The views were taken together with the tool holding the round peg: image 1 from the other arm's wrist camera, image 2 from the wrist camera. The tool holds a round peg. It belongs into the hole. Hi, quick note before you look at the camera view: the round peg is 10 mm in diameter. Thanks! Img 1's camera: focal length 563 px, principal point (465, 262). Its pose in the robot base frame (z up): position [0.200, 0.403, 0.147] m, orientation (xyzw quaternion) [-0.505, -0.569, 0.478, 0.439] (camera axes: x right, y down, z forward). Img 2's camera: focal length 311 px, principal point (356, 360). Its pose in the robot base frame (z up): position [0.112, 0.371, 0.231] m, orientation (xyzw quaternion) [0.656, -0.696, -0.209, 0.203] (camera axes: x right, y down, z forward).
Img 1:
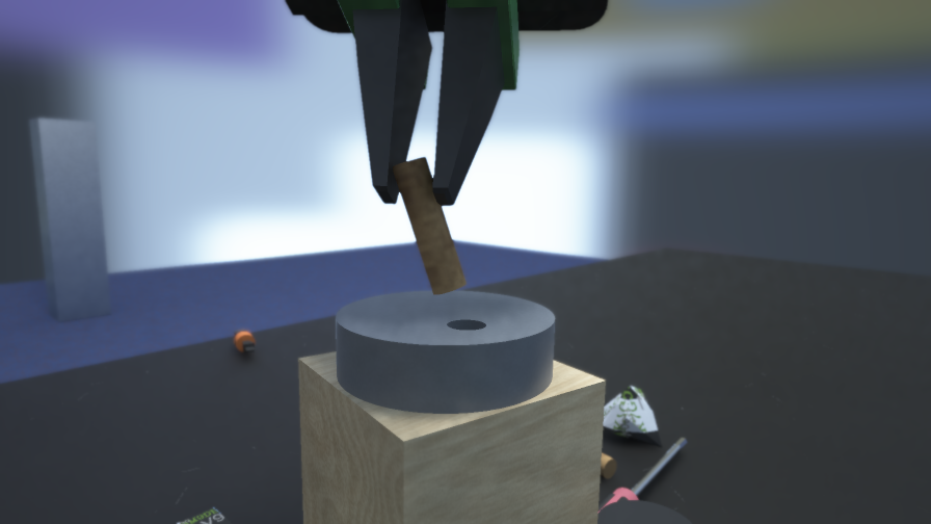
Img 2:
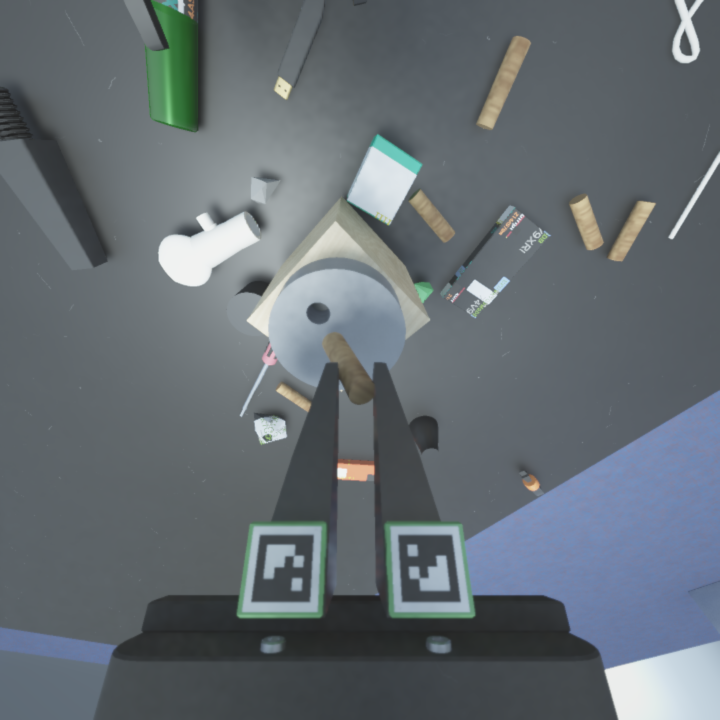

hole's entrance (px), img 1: (466, 324)
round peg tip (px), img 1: (450, 288)
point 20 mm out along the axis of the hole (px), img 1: (467, 250)
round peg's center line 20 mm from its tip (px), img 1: (428, 221)
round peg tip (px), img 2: (333, 342)
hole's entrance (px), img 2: (318, 313)
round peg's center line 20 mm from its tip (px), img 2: (347, 366)
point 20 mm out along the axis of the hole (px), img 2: (313, 336)
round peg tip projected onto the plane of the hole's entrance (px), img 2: (334, 334)
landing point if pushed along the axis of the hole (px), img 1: (449, 314)
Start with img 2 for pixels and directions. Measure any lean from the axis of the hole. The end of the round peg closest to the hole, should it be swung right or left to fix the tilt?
It should be swung right.
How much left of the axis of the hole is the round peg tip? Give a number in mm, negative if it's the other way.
-8.3
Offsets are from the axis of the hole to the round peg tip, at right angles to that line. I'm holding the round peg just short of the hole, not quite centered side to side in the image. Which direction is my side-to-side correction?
Leftward.
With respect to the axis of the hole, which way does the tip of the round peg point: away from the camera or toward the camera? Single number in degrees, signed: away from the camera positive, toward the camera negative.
5.0
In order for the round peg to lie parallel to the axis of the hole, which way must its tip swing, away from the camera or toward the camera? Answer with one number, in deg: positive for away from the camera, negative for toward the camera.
-5.0
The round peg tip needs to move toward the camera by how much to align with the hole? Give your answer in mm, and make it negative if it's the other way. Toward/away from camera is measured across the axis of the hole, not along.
8.8
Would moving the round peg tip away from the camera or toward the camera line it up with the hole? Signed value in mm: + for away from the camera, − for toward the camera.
-8.8
